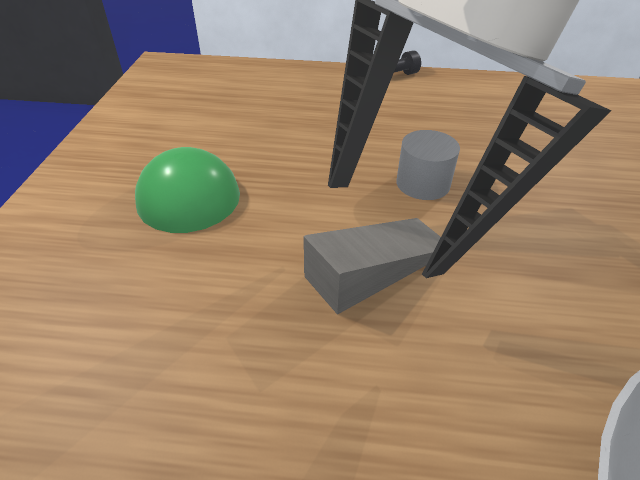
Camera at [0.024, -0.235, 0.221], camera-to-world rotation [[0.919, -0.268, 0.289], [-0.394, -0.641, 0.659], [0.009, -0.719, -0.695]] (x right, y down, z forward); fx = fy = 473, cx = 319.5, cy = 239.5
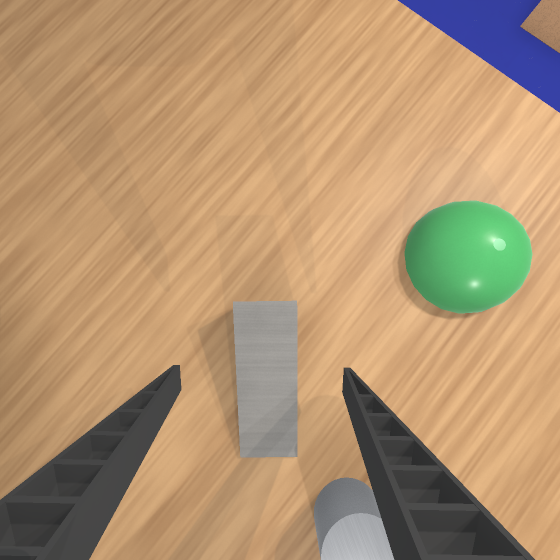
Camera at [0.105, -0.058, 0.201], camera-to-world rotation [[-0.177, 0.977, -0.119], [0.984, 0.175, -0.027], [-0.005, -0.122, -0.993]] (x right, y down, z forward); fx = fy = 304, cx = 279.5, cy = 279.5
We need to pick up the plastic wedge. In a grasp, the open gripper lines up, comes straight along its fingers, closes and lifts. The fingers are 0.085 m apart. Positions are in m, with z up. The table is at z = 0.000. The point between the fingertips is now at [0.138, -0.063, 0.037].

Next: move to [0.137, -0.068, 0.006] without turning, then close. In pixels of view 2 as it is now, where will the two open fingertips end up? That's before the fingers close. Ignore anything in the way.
[189, 365] and [325, 367]

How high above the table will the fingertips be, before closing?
0.006 m

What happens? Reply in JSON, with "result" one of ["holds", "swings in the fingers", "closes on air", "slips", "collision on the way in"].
{"result": "holds"}

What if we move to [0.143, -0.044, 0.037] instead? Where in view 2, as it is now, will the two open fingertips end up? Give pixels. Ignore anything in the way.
[213, 393] and [377, 396]
